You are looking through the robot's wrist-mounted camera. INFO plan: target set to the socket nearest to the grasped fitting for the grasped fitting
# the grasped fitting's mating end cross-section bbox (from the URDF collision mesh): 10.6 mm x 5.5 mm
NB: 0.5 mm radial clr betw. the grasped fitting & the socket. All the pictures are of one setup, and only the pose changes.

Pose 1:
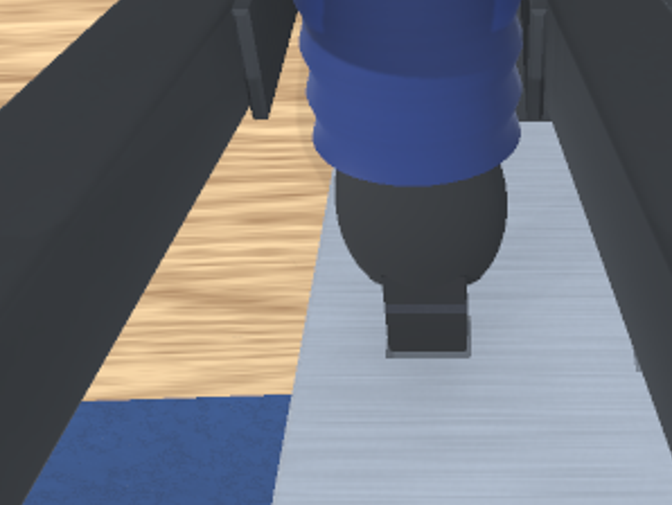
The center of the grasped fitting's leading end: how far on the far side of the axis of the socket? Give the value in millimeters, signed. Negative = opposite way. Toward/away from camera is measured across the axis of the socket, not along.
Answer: 0.0

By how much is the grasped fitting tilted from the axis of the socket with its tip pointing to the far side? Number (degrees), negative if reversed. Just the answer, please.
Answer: 0

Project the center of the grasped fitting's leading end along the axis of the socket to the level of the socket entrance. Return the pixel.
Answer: (429, 336)

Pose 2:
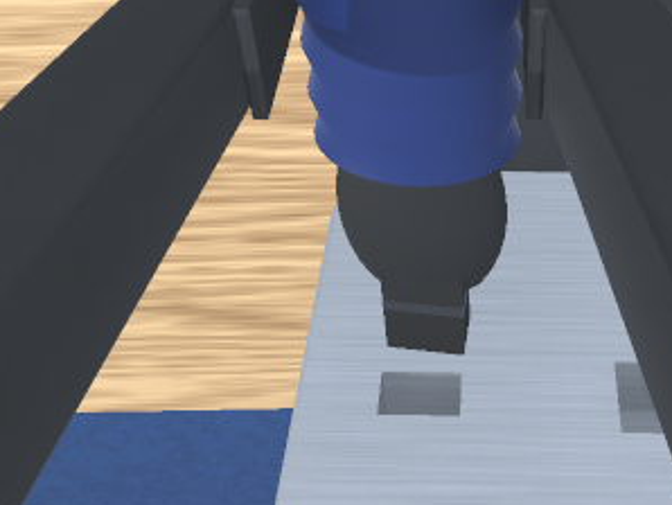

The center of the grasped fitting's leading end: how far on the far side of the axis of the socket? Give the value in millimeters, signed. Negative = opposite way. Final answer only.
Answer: 2.5

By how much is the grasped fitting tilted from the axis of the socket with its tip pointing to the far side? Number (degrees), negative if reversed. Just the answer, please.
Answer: 0

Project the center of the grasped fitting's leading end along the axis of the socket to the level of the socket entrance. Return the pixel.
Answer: (431, 375)

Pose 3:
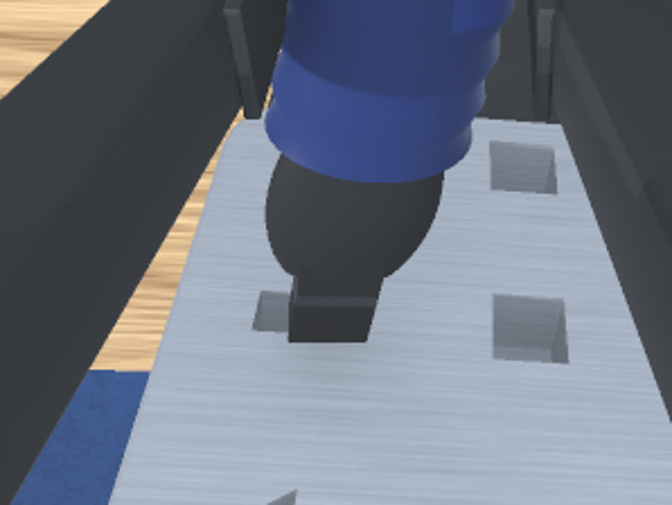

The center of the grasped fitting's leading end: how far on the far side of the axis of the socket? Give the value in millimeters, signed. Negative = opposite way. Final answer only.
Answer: -4.4

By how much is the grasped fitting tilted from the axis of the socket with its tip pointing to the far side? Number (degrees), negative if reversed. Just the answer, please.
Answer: 1

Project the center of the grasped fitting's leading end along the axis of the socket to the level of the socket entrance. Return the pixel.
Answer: (326, 338)

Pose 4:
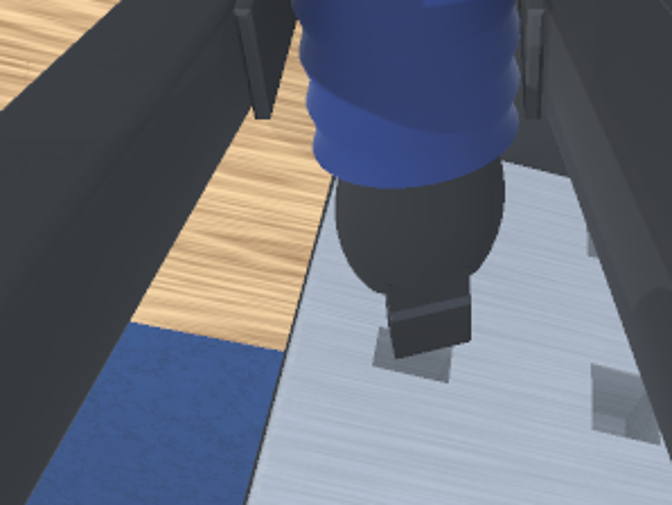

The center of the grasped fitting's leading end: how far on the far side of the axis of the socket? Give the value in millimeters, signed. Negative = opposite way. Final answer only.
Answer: -3.6

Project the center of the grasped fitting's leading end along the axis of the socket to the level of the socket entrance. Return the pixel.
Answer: (409, 377)

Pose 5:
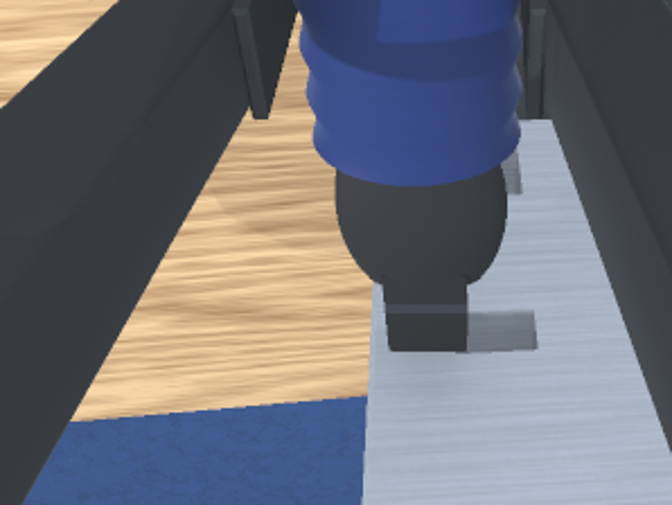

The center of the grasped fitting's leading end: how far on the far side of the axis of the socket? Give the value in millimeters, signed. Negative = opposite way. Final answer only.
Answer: -1.9

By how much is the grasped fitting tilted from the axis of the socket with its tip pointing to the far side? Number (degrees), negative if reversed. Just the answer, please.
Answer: 0

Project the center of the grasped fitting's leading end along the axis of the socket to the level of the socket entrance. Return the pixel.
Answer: (429, 346)

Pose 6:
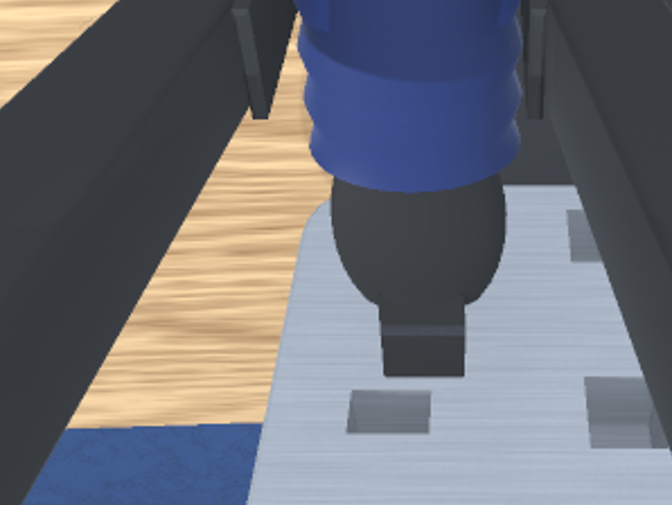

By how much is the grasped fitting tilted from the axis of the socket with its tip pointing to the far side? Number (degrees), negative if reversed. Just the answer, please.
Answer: -3

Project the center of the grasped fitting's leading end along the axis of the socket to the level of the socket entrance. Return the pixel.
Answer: (428, 410)
